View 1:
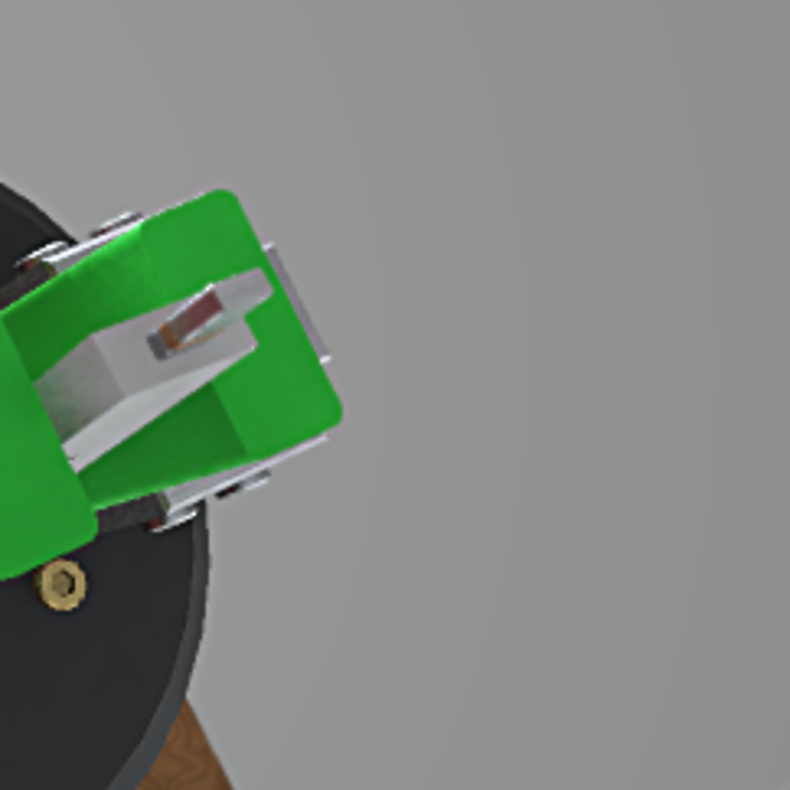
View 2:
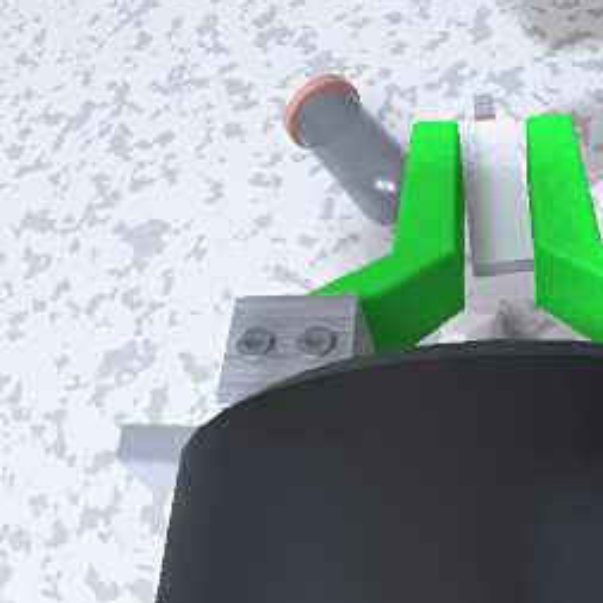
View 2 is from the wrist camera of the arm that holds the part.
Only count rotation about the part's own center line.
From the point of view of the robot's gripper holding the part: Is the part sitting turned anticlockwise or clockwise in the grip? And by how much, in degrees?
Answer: 2° anticlockwise
